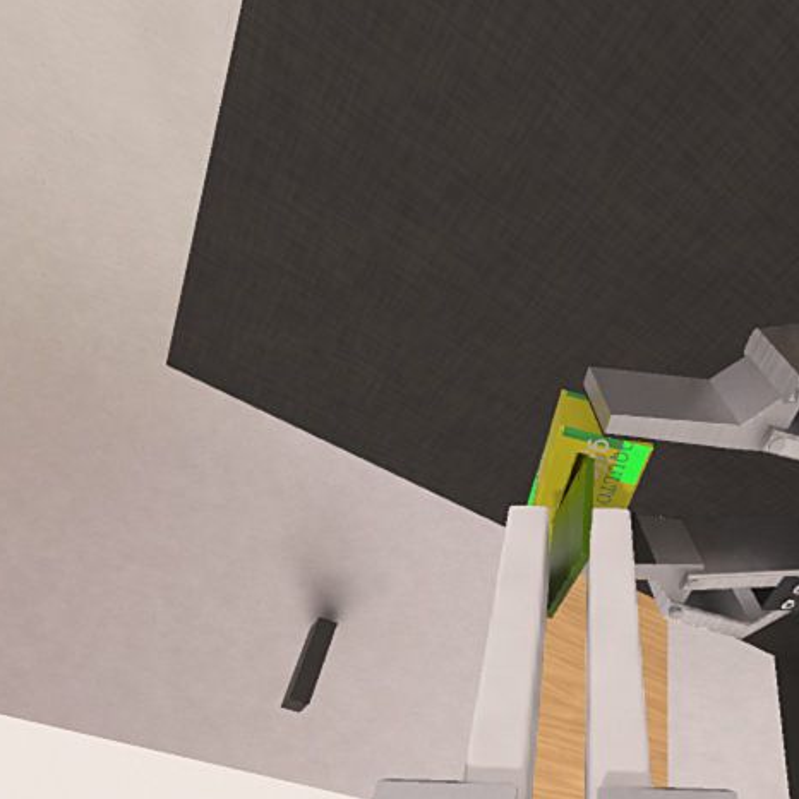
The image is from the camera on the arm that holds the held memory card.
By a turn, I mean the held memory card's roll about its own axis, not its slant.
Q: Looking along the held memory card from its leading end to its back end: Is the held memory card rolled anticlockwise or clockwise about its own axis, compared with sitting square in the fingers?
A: Anticlockwise
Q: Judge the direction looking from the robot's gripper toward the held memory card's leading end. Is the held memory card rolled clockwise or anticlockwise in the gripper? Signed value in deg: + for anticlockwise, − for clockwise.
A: -20
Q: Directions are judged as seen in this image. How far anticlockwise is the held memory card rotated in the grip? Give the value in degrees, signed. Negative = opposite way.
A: -20
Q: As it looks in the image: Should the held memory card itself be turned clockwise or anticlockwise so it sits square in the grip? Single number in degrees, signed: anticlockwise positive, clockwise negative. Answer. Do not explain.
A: 20
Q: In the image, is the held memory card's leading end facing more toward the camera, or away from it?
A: Away
